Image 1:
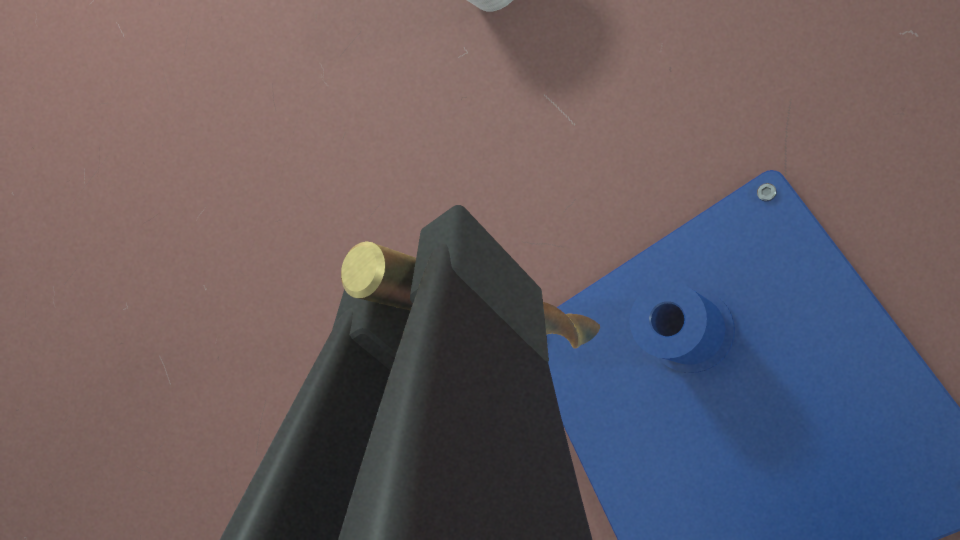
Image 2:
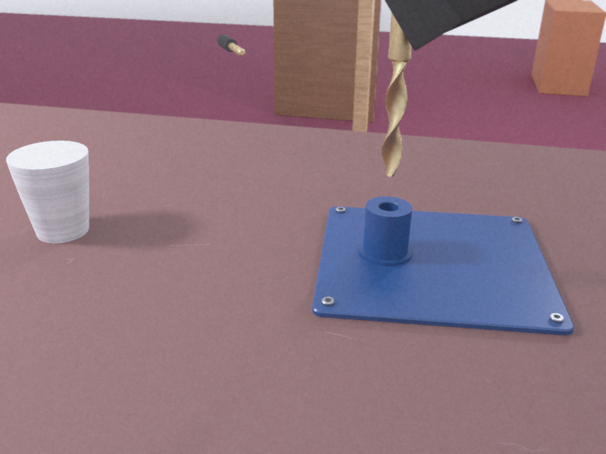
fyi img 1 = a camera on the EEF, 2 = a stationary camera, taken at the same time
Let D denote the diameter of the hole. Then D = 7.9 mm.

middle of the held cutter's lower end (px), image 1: (586, 334)
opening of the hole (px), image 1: (667, 319)
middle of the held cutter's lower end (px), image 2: (390, 172)
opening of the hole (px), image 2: (388, 206)
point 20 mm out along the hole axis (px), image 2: (392, 158)
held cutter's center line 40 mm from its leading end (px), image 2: (399, 61)
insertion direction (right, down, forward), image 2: [-0.01, 0.88, 0.47]
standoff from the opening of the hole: 19.8 mm
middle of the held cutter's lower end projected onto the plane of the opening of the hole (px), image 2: (386, 221)
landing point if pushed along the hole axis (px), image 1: (618, 343)
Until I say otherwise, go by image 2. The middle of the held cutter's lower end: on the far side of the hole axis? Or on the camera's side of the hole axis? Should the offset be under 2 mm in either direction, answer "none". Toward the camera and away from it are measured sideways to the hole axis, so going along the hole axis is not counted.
camera's side
